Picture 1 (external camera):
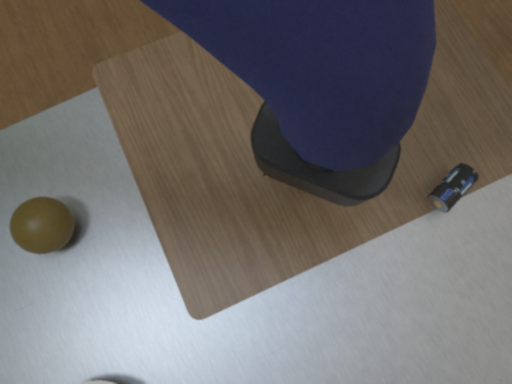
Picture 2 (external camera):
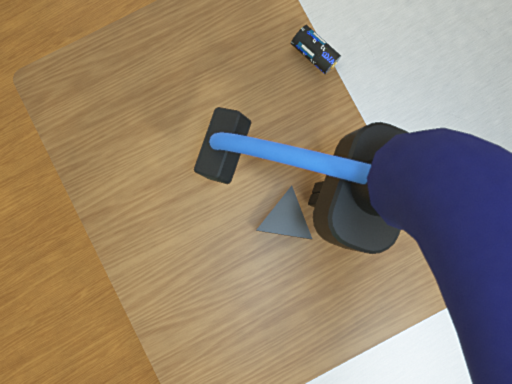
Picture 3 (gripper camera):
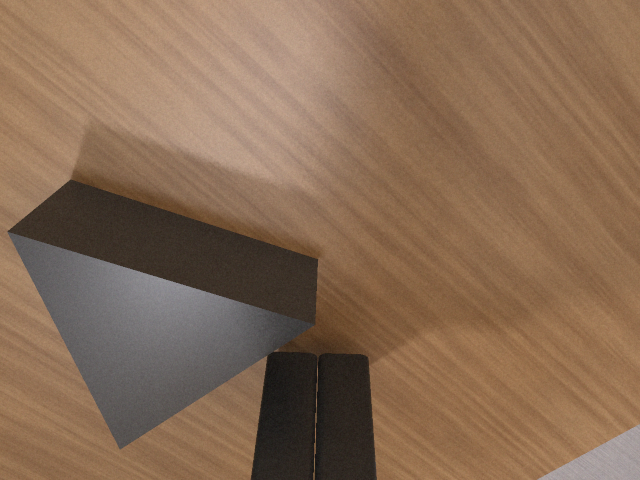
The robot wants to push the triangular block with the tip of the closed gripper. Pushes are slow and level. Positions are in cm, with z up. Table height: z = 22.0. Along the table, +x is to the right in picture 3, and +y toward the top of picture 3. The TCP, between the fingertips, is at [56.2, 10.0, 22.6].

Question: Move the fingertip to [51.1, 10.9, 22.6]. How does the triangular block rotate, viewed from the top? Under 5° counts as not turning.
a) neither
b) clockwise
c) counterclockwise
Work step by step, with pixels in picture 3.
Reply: The push goes from [317, 367] to [114, 338].
In picture 3, it goes mostly left.
The center of mass is at [167, 308]. Projected to the push's height, it's at [175, 290].
The push's line passes below the center of mass.
Pushing left, below the center of mass, turns it clockwise.
Answer: b
